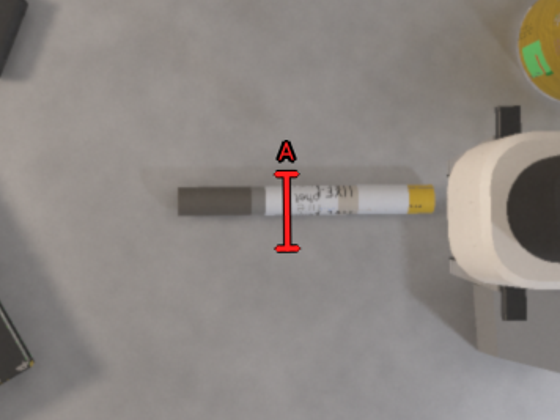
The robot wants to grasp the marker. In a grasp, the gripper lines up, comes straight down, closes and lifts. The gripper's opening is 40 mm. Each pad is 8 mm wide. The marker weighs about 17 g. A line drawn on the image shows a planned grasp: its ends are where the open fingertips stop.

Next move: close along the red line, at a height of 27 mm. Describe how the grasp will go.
The fingers miss it, and close on air.
